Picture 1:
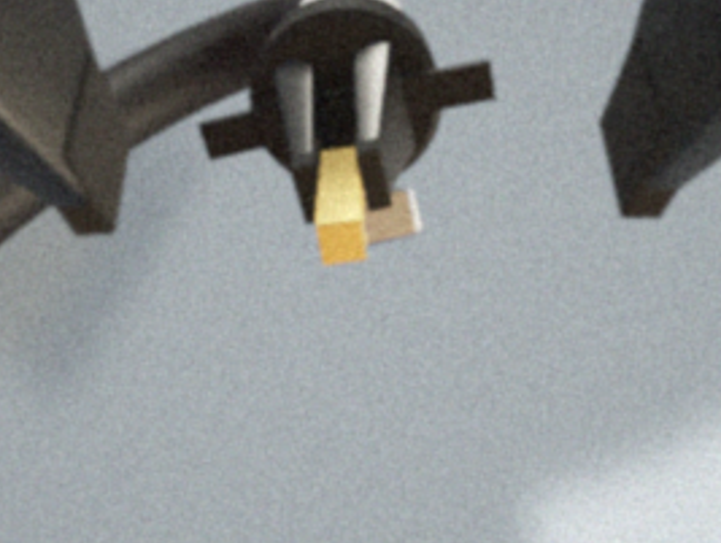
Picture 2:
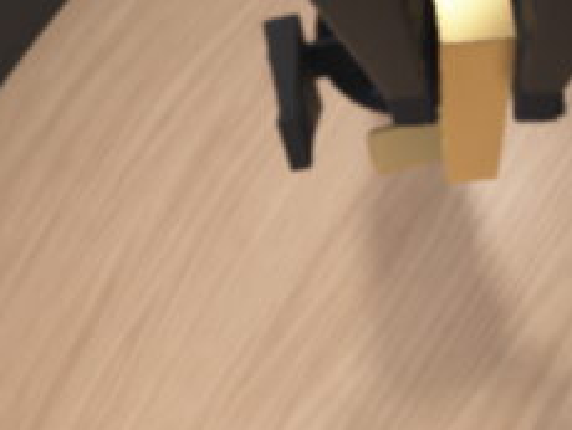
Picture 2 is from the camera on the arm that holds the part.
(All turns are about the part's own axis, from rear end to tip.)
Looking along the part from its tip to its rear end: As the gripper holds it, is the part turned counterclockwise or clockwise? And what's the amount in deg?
clockwise, 5°

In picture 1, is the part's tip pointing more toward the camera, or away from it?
toward
